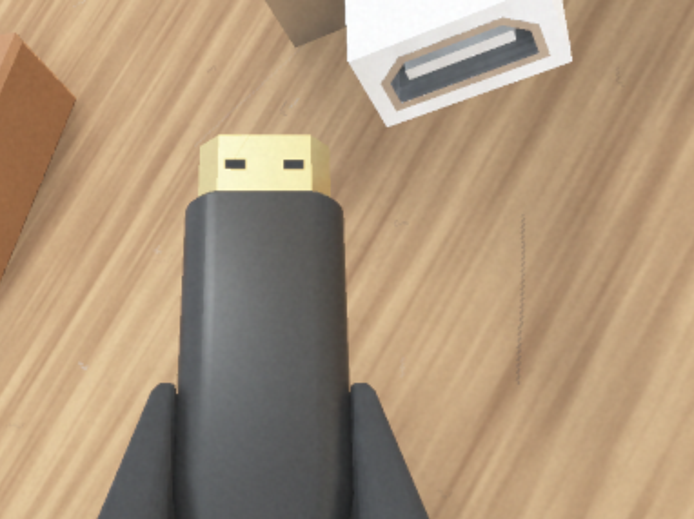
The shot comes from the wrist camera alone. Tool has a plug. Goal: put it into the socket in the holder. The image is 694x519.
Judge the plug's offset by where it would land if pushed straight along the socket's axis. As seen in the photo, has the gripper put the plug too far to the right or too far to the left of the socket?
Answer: It has put it too far to the left.

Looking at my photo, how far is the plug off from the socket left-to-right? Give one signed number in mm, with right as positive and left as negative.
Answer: -20.8 mm

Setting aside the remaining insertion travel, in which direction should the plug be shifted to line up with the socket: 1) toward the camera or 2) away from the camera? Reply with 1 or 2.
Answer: 1

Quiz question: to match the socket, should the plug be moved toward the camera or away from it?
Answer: Toward it

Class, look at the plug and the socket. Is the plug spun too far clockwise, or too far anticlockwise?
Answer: clockwise

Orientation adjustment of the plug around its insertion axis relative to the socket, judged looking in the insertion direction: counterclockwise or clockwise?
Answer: counterclockwise

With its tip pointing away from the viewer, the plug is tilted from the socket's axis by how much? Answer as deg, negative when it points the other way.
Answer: 0.0

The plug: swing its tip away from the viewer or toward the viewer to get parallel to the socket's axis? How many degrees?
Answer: 0.0 degrees
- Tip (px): [264, 147]
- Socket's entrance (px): [460, 61]
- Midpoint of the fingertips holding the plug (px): [263, 398]
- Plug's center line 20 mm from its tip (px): [263, 301]
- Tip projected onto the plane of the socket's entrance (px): [264, 136]
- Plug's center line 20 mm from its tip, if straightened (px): [264, 301]
